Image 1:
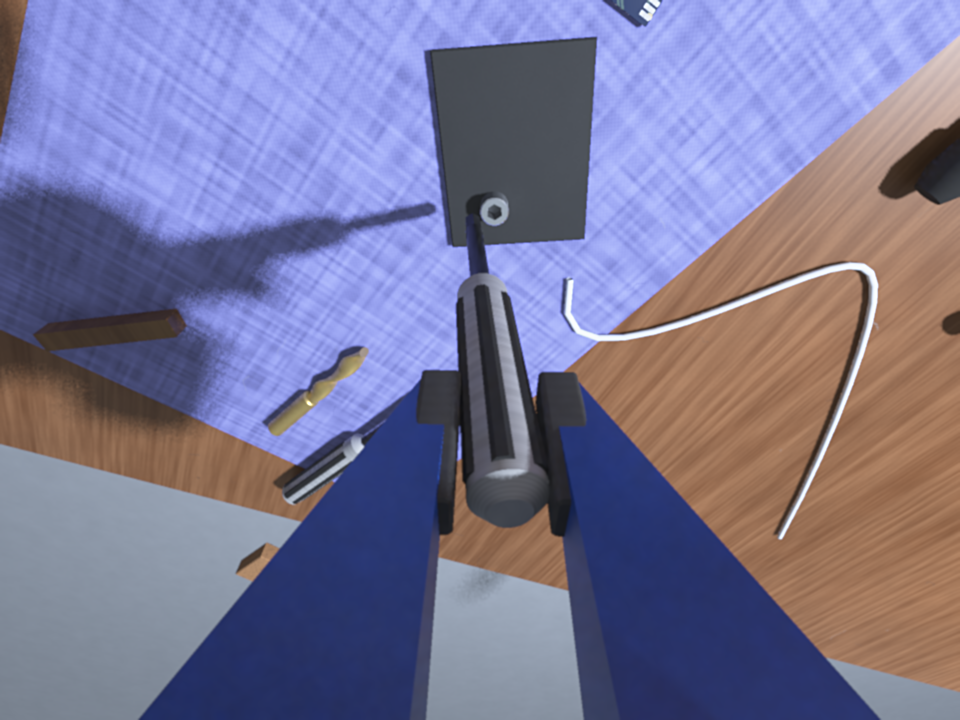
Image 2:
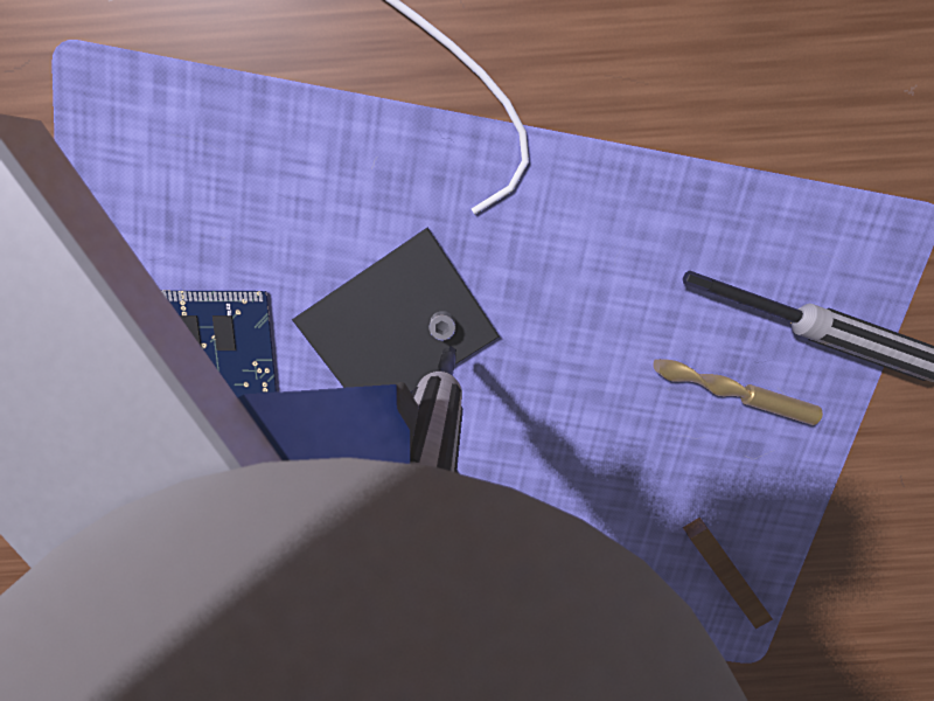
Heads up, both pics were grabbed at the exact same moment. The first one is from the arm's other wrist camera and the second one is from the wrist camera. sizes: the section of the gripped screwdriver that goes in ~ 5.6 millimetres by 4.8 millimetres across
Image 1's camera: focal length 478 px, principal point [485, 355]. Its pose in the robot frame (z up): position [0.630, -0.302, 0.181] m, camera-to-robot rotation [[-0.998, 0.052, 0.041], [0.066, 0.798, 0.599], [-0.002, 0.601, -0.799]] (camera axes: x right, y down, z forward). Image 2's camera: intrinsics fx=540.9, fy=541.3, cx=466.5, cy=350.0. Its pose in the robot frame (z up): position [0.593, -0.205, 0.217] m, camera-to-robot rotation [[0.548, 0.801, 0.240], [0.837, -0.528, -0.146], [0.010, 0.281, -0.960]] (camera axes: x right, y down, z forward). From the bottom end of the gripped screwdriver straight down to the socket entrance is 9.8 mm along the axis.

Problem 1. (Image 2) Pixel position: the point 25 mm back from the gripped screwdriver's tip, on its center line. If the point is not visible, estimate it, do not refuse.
[445, 369]
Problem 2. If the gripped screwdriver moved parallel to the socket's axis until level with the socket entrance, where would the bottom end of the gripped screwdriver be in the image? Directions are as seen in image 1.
[473, 210]
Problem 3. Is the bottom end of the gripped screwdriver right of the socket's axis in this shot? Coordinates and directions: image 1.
No
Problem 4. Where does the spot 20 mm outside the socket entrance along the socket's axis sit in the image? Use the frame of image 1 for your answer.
[495, 234]
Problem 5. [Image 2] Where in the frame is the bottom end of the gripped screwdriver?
[449, 352]
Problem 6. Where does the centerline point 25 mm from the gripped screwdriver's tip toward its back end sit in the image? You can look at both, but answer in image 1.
[476, 251]
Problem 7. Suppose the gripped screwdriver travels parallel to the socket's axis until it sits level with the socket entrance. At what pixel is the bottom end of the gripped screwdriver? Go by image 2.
[450, 345]
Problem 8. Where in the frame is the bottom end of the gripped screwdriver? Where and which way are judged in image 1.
[472, 220]
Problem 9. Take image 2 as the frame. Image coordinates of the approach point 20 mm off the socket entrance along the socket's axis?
[440, 341]
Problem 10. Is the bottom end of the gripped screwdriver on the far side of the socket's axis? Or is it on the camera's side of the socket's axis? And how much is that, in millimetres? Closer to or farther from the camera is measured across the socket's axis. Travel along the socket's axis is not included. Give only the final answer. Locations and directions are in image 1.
1 mm to the camera's side
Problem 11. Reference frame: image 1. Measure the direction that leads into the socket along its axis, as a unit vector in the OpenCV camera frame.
[0.00, -0.60, 0.80]
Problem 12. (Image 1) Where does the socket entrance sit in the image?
[494, 212]
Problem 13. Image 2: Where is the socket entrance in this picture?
[442, 328]
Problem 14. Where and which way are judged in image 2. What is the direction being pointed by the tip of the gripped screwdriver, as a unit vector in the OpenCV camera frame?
[0.03, -0.22, 0.97]
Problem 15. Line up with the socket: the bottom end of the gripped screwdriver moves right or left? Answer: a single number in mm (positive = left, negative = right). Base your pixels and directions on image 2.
3
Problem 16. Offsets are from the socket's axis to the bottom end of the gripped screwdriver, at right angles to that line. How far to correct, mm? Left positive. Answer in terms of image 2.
3 mm
